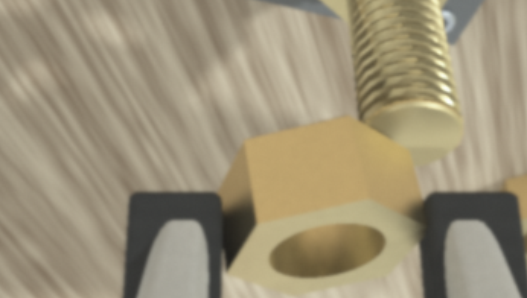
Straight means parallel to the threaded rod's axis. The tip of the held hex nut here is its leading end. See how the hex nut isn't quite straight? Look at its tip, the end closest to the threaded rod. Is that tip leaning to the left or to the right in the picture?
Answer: Left
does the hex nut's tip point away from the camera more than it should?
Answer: no
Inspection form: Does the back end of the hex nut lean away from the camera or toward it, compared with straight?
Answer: The back end leans 7° away from the camera.
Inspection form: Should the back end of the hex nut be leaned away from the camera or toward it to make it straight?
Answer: The back end should be leaned 7° toward the camera.
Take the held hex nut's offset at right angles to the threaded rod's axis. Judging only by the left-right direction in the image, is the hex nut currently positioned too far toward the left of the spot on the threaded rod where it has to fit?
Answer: Yes
